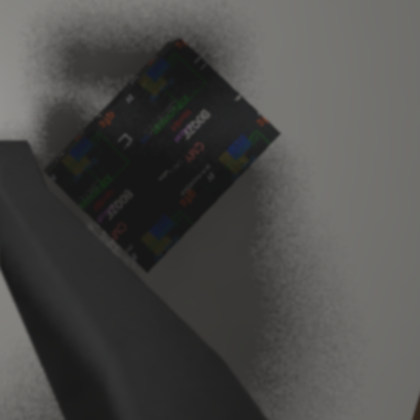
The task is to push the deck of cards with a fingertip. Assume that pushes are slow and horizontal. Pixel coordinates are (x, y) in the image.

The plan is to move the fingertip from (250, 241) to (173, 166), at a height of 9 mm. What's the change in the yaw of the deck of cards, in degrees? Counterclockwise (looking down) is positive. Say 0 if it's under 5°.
0
